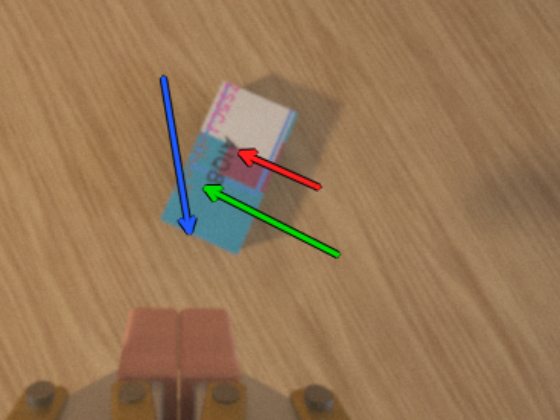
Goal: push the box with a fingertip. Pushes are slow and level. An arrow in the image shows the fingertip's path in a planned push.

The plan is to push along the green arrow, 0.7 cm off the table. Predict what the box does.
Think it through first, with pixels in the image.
The push goes from [337, 254] to [206, 188].
In the image, it goes mostly left.
The center of mass is at [227, 169].
The push's line passes below the center of mass.
Pushing left, below the center of mass, turns it clockwise.
Answer: It slides, and turns clockwise by about 45° (seen from above).
